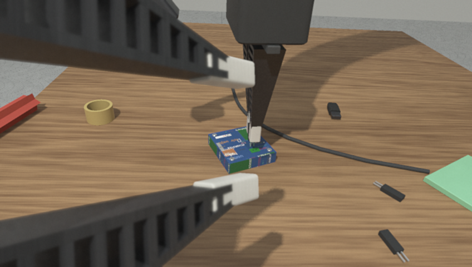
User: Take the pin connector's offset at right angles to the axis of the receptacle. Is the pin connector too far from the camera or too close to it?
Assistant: Too far from the camera, by 5.2 mm.
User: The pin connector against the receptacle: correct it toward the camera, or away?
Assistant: toward the camera
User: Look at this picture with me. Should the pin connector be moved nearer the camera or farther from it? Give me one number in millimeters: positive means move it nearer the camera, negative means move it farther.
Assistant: +5.2 mm
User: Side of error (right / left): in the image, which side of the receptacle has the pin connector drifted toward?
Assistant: Left
